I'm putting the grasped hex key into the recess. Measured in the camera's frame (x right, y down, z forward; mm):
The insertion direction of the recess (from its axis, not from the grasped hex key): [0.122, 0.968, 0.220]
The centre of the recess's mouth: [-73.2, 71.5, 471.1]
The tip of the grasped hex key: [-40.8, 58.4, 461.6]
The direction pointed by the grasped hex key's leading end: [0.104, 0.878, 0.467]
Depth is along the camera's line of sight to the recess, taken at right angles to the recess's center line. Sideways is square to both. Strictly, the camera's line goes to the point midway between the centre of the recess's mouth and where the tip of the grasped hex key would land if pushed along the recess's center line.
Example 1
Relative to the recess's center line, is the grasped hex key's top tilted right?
no

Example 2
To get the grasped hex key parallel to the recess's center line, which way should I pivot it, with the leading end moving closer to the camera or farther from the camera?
closer

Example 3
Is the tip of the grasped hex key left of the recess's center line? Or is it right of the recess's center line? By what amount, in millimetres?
right, 32 mm

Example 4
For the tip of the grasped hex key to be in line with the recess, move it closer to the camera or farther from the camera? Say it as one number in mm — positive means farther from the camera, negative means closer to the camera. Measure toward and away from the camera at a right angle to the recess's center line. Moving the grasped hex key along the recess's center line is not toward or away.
12
